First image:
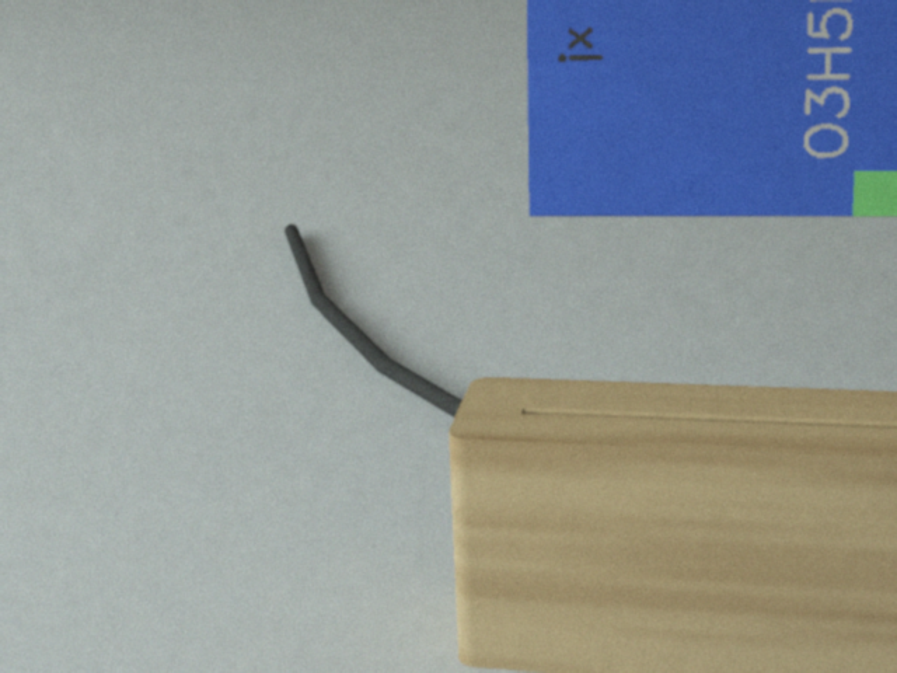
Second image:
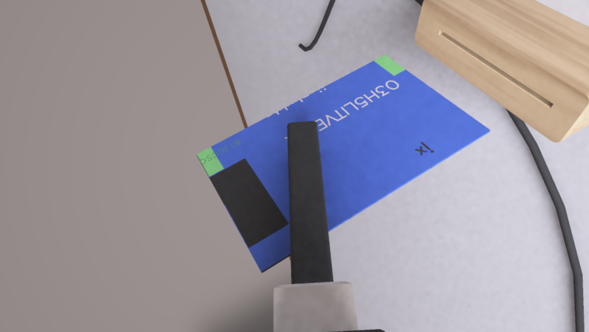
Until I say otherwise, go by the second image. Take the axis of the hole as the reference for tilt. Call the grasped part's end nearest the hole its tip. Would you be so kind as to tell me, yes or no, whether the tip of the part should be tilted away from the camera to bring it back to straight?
Yes
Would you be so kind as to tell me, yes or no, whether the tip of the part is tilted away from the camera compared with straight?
No
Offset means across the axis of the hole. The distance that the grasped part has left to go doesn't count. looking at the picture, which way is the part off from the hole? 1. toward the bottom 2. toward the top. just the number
2
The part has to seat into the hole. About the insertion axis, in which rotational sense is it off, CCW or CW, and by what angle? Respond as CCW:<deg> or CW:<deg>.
CCW:3
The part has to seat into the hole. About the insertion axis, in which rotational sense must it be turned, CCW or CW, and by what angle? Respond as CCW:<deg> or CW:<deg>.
CW:3
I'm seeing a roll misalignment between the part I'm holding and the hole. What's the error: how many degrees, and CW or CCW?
3° CCW
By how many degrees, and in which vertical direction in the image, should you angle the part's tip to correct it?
4° down
